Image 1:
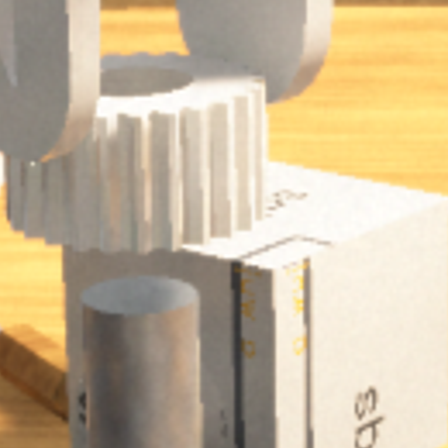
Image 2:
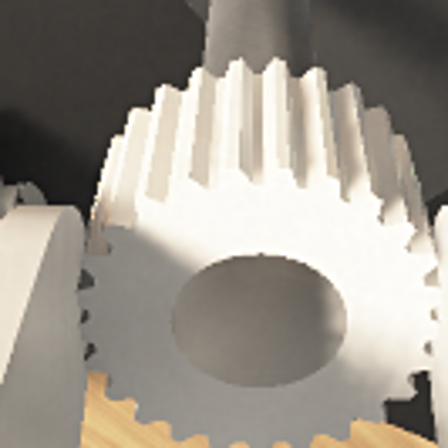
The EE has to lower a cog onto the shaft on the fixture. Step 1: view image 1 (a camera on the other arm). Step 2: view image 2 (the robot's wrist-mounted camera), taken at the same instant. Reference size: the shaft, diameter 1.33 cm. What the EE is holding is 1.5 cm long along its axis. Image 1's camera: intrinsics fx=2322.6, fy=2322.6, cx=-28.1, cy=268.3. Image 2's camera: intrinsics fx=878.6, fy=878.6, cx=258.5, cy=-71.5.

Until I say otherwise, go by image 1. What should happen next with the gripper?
It's lined up and straight, so push it straight on.
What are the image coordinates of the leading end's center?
(136, 213)
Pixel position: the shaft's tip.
(139, 295)
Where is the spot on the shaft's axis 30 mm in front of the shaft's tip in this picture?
(130, 37)
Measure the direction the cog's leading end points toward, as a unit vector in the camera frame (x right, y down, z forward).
[0.06, 0.95, 0.31]
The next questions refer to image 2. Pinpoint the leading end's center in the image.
(259, 195)
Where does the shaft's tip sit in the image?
(259, 133)
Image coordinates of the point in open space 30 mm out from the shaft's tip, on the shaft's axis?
(259, 377)
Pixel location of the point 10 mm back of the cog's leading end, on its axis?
(259, 274)
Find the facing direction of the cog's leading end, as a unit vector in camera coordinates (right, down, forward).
[0.00, -0.37, 0.93]
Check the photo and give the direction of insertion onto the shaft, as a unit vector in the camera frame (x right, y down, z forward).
[0.00, -0.37, 0.93]
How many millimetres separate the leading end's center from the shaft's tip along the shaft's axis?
10 mm
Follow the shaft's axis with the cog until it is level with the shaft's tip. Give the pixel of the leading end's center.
(259, 133)
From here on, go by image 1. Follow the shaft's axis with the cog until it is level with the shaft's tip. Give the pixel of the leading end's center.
(139, 295)
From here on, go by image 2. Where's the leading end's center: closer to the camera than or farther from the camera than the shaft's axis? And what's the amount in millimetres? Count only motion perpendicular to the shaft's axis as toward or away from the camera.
0 mm
